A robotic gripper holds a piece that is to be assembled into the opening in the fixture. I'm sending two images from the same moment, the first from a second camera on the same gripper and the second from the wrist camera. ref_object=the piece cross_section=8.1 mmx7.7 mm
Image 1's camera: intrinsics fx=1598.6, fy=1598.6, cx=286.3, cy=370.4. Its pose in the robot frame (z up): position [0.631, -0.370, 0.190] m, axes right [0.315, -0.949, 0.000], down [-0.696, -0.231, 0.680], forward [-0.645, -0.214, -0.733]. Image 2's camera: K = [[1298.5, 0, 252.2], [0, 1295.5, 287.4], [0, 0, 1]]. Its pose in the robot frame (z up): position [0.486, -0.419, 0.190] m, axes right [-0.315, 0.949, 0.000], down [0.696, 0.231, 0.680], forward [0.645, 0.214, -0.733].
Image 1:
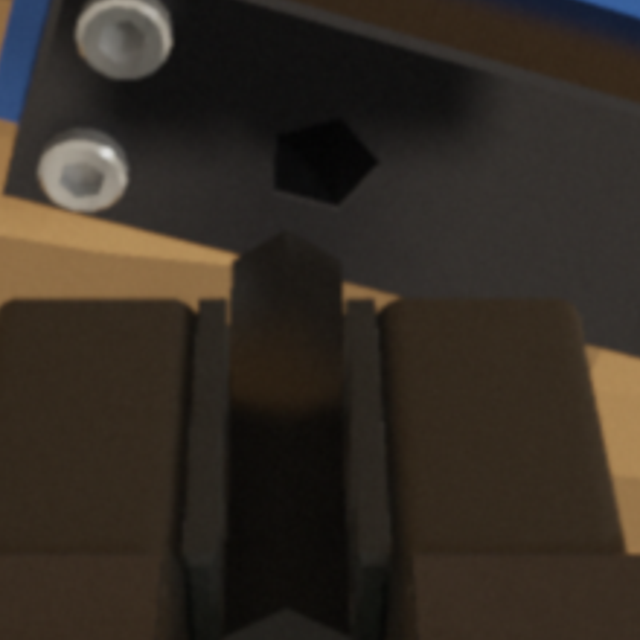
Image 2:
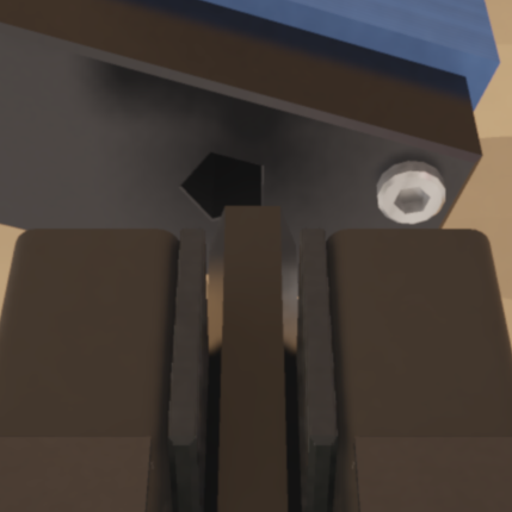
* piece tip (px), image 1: (286, 274)
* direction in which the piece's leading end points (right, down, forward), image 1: [0.00, -0.68, 0.73]
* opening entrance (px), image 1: (321, 164)
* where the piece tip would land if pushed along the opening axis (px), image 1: (286, 191)
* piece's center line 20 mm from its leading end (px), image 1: (286, 470)
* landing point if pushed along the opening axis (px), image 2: (252, 167)
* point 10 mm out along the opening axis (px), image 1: (324, 244)
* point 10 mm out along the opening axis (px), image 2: (223, 253)
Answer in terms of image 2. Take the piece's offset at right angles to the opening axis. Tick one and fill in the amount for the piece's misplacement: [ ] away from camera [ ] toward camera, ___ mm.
Toward camera, 2.6 mm
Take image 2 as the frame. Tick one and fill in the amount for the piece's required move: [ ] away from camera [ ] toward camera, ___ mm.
Away from camera, 2.6 mm
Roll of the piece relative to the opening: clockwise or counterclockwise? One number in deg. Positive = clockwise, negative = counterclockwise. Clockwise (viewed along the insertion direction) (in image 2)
-18
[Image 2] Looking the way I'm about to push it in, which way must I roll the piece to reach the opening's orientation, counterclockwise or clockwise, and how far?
Clockwise, 18°.
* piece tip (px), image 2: (252, 234)
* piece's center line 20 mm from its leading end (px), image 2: (252, 394)
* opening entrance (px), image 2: (225, 187)
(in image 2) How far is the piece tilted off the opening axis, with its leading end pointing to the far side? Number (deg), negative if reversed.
0
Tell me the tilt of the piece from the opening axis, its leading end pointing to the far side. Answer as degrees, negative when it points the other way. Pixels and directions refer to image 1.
0
